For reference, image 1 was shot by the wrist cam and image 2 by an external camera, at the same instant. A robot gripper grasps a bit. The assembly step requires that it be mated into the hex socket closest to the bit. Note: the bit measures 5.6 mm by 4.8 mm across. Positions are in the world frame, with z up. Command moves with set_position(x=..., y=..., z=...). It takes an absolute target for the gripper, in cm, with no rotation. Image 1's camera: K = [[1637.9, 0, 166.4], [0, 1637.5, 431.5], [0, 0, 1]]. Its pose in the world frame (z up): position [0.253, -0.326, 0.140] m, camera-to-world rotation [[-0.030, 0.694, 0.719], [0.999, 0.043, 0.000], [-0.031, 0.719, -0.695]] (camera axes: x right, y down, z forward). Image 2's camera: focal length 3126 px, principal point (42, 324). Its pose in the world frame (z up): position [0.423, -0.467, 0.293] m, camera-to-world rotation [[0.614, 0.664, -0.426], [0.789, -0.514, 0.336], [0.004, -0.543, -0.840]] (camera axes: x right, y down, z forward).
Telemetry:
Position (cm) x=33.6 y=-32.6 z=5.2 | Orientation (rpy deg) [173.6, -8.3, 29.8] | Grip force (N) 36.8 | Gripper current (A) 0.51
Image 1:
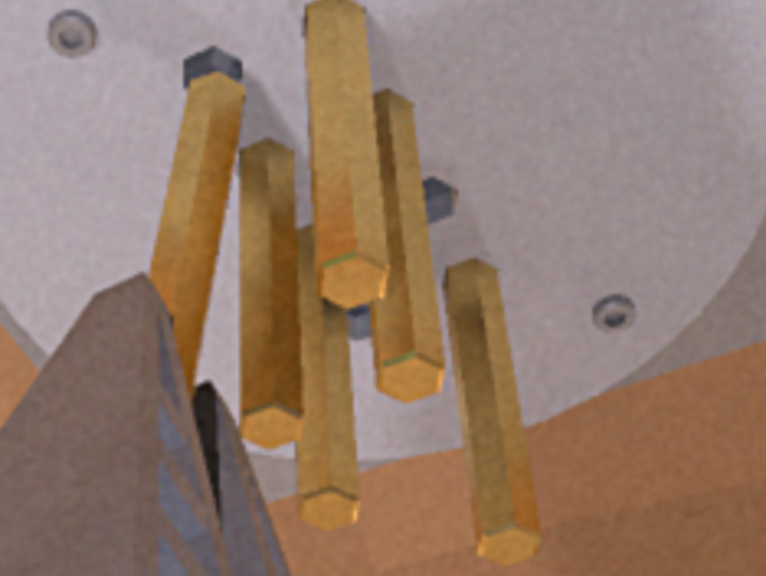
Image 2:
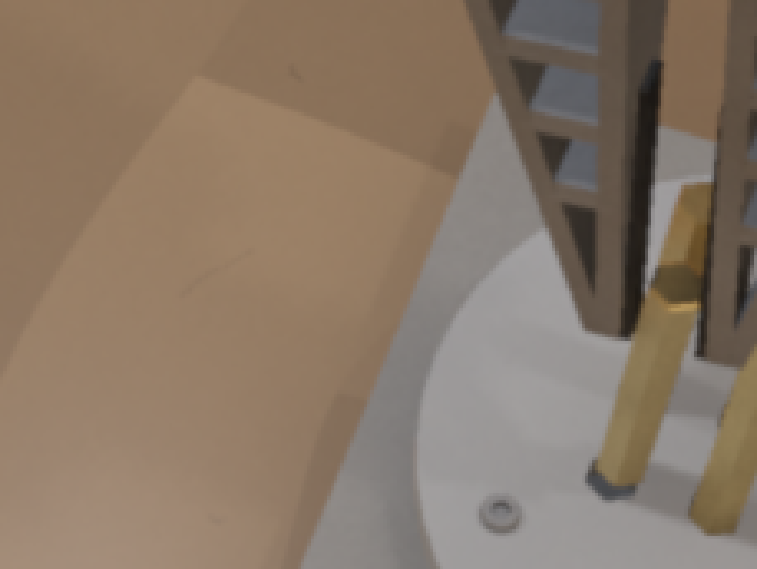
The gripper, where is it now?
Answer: x=33.6 y=-32.6 z=5.2
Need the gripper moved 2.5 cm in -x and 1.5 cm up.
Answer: set_position(x=31.1, y=-32.6, z=6.7)
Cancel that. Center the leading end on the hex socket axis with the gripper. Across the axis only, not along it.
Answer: set_position(x=33.6, y=-32.6, z=5.2)
